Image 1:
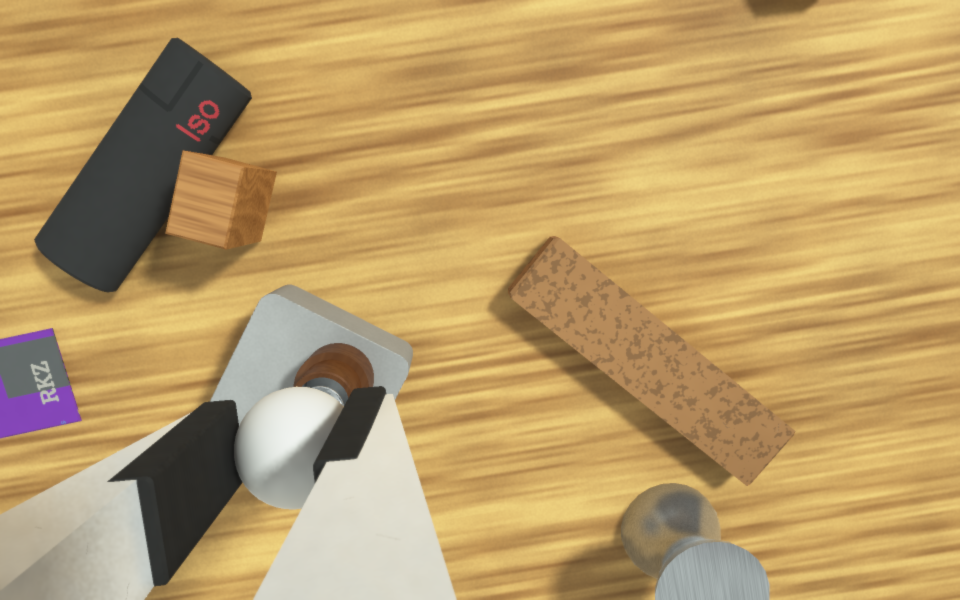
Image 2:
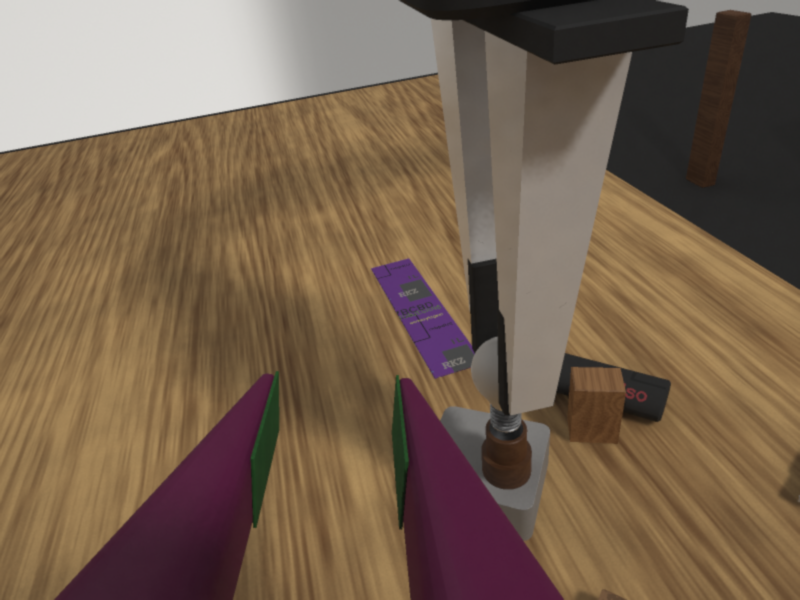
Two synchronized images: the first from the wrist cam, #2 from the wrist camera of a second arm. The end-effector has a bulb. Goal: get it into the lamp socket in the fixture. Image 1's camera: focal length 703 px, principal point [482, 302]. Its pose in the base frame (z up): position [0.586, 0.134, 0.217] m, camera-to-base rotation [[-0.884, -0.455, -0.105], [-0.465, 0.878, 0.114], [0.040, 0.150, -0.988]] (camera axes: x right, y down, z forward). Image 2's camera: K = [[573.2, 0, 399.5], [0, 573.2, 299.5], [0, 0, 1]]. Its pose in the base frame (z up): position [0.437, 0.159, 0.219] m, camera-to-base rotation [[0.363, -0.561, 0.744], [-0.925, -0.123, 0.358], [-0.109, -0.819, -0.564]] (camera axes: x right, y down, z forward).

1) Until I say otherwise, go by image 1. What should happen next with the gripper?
It's lined up and straight, so guide it straight in.
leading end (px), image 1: [320, 408]
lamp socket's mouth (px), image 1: [322, 403]
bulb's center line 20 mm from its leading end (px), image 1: [303, 436]
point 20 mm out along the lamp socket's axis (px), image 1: [305, 429]
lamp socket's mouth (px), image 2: [506, 427]
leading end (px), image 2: [505, 421]
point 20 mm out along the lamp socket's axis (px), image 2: [505, 390]
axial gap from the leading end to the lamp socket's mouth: 4 mm
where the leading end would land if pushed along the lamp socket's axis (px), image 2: [505, 428]
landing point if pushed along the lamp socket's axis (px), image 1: [323, 403]
